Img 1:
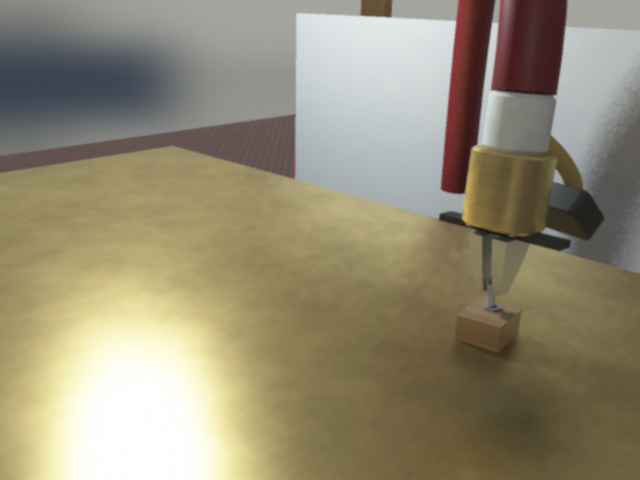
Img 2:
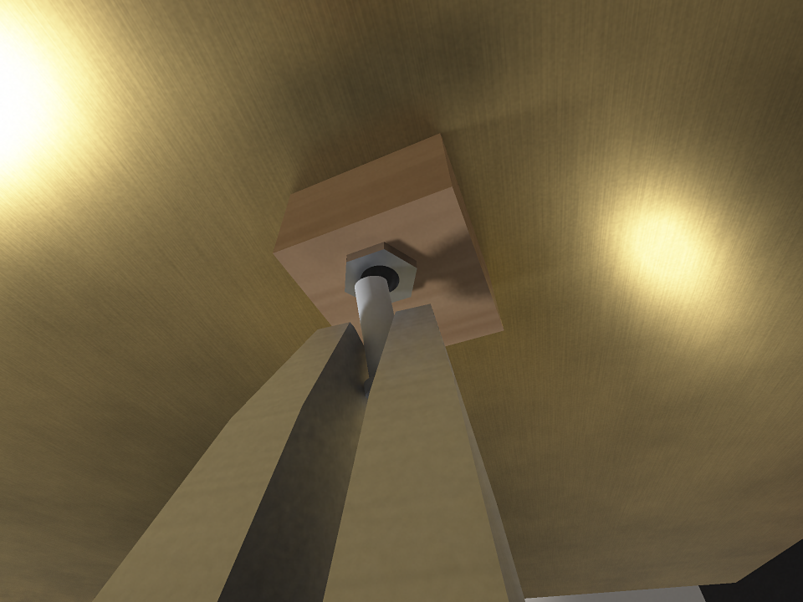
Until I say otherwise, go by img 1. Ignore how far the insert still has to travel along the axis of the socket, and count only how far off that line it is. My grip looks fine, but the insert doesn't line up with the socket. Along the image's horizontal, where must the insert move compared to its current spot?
To the right of it.
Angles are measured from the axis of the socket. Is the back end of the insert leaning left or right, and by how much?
Left, 2°
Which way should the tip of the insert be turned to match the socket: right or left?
Left
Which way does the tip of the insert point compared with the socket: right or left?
Right
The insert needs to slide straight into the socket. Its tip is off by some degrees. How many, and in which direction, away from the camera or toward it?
16 degrees, away from the camera.
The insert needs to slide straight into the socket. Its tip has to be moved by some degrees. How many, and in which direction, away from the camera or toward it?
16 degrees, toward the camera.
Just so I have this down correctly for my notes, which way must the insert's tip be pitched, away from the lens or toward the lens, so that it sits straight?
Toward
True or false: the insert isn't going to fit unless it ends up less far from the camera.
True
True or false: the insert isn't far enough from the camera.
False
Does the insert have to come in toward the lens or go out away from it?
in
